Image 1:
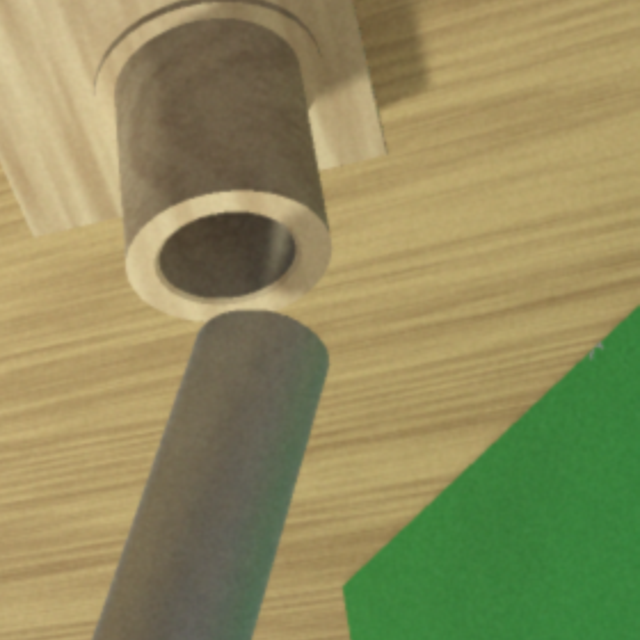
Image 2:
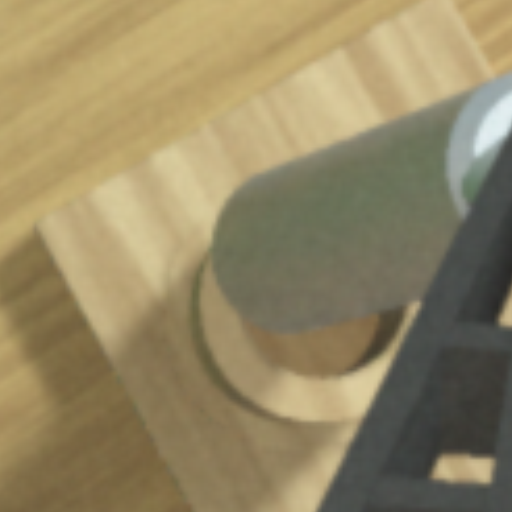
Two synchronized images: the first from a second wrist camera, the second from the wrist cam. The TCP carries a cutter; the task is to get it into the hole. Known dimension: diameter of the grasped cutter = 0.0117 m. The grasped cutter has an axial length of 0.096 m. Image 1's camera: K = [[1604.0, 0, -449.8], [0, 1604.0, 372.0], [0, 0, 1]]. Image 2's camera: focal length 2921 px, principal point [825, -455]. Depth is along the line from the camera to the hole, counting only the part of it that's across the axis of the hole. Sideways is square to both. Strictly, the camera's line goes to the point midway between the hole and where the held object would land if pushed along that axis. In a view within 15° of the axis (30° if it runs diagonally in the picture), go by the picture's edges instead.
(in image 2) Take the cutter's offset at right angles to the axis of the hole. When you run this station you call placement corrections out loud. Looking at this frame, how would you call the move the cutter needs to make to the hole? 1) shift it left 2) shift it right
2
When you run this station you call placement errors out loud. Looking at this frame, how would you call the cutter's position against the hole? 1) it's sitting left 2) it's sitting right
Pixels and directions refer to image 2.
1
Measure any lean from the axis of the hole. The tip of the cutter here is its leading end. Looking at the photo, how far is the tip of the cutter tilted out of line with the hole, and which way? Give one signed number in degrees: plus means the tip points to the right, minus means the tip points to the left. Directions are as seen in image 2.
-17°
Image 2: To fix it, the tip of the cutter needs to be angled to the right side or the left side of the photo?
It needs to be angled to the right side.
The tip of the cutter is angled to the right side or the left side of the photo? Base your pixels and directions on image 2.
It is angled to the left side.
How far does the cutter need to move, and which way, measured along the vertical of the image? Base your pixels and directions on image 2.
2.5 mm toward the bottom
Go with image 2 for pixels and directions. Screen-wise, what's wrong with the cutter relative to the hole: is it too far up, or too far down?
It's too far up on the screen.
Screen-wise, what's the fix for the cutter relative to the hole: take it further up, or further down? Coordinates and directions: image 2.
Take it further down on the screen.
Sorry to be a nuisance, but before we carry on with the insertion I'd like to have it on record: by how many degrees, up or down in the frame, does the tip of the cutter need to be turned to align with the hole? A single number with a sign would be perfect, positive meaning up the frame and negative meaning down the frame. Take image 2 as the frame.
+4°
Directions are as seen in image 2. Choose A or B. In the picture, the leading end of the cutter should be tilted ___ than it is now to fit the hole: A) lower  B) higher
B
